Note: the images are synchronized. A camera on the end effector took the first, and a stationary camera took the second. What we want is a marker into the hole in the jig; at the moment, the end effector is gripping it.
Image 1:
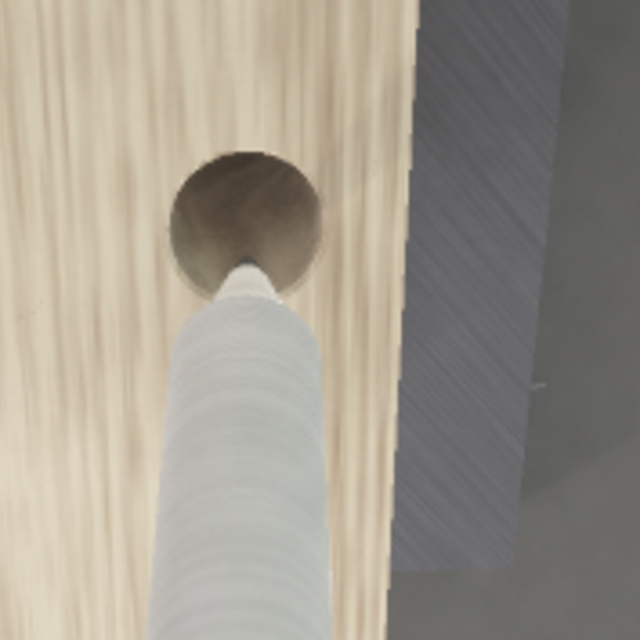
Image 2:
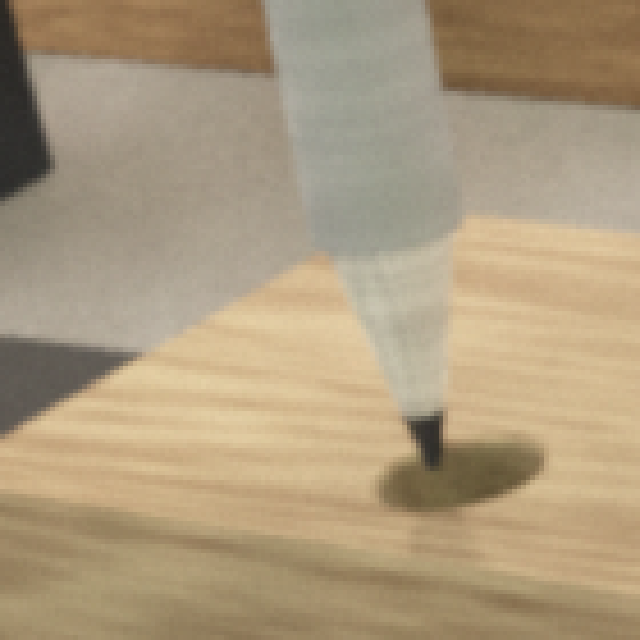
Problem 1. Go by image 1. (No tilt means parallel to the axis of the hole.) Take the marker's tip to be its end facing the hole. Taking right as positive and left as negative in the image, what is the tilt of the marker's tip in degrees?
3.1°
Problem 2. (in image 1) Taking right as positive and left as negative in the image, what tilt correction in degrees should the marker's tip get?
-3.1°
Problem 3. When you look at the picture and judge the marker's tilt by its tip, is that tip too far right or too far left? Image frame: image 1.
The tip is too far right.
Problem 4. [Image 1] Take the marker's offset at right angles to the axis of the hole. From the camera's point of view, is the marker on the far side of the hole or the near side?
The far side
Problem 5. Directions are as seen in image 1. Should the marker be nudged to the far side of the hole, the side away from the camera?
No
